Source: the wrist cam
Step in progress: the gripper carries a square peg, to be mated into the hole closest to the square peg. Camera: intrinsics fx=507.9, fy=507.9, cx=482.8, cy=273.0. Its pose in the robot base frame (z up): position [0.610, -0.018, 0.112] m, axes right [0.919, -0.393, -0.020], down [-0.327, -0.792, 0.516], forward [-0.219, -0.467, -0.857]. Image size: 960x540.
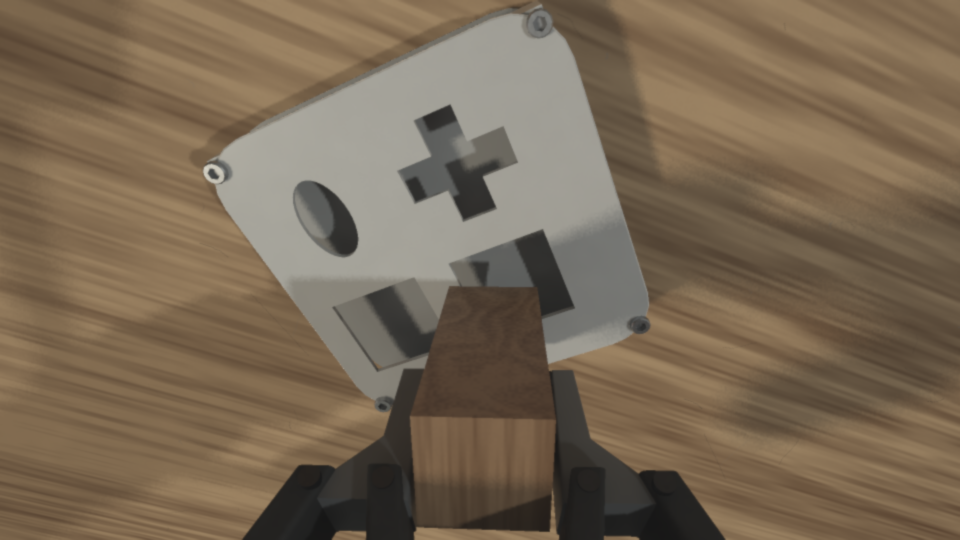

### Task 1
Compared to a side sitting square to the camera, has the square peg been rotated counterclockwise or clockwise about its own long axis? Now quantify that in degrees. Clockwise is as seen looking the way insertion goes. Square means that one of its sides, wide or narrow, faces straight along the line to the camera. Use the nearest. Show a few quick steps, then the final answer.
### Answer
Across its tip, its midline runs from (450, 325) to (535, 327)
Square to the camera, that would run from (450, 323) to (535, 329)
So it's rolled about 3° counterclockwise
So: 3° counterclockwise
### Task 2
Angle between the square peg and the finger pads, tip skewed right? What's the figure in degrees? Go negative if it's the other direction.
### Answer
1
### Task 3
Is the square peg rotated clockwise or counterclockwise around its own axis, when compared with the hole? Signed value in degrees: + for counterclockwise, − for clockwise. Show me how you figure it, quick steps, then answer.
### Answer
Across its tip, its midline runs from (450, 325) to (535, 327)
Matched to the hole, that would run from (453, 340) to (533, 312)
So it's rolled about 22° clockwise
So: -22
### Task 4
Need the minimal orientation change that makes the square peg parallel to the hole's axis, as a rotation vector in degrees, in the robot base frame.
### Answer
[11, -3, 0]
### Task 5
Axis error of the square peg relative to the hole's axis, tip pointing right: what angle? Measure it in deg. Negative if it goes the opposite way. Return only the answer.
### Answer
1
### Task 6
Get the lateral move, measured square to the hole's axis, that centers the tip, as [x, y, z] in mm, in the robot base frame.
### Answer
[10.3, 7.8, 0.0]
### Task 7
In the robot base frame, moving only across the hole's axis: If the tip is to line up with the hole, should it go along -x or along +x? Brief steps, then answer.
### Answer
Move right ≈ 6.9 mm, along [0.93, -0.36, 0.00]
Move farther from the camera ≈ -11.0 mm, along [-0.36, -0.93, 0.00]
x: 6.9 × 0.93 + -11.0 × -0.36 = 10.4 mm
So: +x
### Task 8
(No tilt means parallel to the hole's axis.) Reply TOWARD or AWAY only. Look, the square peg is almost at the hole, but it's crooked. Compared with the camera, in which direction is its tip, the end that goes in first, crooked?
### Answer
AWAY
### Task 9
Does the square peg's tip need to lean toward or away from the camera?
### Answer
It needs to lean toward the camera.
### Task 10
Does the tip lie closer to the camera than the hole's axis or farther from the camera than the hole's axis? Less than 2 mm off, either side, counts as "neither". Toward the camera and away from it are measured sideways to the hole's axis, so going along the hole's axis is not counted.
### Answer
Farther
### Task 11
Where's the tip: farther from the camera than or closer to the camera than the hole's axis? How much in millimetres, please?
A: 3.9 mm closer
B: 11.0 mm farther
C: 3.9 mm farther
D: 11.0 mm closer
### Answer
B
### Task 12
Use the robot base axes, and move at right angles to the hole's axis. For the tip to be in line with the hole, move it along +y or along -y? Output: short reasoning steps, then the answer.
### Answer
Move right ≈ 6.9 mm, along [0.93, -0.36, 0.00]
Move farther from the camera ≈ -11.0 mm, along [-0.36, -0.93, 0.00]
y: 6.9 × -0.36 + -11.0 × -0.93 = 7.7 mm
So: +y
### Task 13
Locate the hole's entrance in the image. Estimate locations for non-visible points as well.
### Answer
(513, 286)
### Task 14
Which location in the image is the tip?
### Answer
(492, 326)
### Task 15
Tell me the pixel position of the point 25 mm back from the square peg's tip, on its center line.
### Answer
(490, 366)
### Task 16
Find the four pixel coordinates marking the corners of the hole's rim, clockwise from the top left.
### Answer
(448, 263), (542, 228), (575, 308), (487, 337)
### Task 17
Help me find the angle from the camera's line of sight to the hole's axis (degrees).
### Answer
33
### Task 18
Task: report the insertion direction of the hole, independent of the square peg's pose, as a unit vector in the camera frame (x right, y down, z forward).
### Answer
[0.02, -0.52, 0.86]
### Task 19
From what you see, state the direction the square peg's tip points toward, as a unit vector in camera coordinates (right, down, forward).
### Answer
[0.05, -0.34, 0.94]
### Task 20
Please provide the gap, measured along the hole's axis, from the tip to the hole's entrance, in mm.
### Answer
6.4
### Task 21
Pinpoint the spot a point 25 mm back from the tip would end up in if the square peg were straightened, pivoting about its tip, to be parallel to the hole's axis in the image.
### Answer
(492, 380)
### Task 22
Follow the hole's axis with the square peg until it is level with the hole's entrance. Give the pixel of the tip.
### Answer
(492, 314)
